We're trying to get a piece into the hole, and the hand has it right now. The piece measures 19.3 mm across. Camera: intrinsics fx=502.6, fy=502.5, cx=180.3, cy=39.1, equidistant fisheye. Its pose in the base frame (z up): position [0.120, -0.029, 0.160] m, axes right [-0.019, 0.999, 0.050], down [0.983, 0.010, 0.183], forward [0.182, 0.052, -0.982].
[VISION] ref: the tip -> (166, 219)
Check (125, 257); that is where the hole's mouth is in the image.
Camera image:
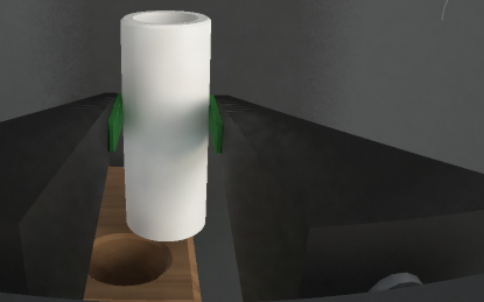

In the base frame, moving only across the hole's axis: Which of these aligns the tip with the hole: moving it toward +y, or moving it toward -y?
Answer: -y
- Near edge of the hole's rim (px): (124, 283)
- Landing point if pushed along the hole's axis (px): (165, 236)

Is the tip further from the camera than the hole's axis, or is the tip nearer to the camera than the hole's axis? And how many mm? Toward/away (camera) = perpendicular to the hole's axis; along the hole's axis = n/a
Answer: Further, 9 mm

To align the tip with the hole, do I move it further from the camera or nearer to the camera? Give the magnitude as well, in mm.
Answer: Nearer, 9 mm
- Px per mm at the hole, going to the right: 4.3

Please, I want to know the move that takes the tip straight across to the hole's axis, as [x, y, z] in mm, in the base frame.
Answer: [0.0, -9.6, 9.5]
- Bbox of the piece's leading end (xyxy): [126, 199, 205, 241]
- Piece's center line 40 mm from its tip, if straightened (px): (167, 60)

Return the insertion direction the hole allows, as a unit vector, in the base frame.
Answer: [1.00, 0.00, 0.00]
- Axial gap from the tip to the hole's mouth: 5 mm

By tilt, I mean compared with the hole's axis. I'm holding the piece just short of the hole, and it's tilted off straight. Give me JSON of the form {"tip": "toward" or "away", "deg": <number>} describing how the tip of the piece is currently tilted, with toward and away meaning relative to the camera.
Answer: {"tip": "away", "deg": 2}

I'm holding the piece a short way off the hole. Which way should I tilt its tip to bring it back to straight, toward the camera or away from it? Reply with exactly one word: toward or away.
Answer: toward

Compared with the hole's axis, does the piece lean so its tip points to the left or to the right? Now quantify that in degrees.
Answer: Right, 1 degree

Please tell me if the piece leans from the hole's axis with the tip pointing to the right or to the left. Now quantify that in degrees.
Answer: Right, 1 degree
